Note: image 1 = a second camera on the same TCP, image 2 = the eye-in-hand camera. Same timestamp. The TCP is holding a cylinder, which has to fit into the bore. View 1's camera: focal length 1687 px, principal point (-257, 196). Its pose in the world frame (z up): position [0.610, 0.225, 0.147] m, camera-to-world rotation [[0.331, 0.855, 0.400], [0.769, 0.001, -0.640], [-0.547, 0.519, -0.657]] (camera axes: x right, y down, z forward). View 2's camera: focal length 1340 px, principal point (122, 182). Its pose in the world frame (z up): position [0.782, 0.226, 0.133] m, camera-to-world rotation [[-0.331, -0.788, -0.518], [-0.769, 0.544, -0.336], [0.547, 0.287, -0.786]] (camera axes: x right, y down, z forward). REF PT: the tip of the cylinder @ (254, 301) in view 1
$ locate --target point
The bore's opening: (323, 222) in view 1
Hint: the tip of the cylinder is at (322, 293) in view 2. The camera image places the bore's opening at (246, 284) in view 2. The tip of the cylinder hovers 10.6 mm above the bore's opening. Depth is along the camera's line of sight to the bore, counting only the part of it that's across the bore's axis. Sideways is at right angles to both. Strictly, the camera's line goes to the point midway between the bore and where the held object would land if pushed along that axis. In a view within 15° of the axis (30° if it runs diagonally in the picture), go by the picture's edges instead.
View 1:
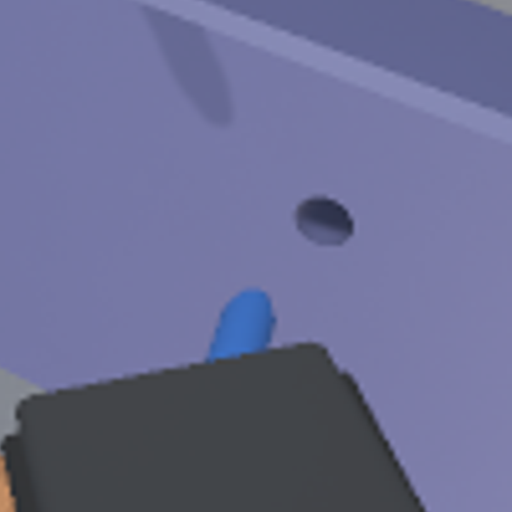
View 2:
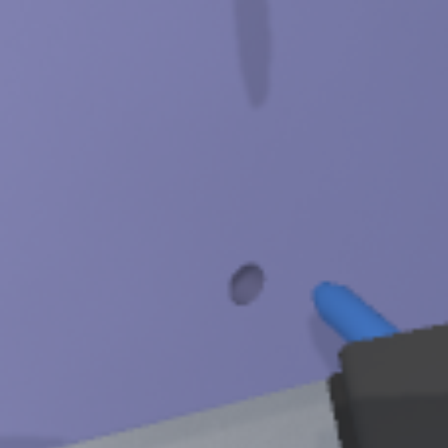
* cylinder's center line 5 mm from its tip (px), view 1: (243, 334)
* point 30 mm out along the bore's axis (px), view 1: (197, 429)
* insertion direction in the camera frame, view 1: [0.55, -0.52, 0.66]
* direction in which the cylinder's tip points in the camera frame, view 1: [0.41, -0.50, 0.76]
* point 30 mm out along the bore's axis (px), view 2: (438, 392)
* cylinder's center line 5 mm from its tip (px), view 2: (347, 314)
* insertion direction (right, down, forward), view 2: [-0.55, -0.29, 0.79]
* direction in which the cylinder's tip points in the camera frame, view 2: [-0.41, -0.39, 0.83]
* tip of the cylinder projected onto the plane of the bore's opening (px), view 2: (261, 260)
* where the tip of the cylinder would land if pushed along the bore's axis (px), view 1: (295, 235)
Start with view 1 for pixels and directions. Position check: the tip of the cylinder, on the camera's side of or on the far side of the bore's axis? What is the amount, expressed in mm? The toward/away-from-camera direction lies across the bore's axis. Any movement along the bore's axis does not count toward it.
2.9 mm to the far side
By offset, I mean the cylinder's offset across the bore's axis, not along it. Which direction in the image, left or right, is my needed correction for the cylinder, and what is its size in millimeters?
Right, 1.5 mm
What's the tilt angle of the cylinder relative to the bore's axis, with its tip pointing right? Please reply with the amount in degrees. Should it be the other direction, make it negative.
-8
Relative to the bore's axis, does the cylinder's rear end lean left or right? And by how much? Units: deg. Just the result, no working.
8° right
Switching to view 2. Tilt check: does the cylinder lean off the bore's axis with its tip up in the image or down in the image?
up
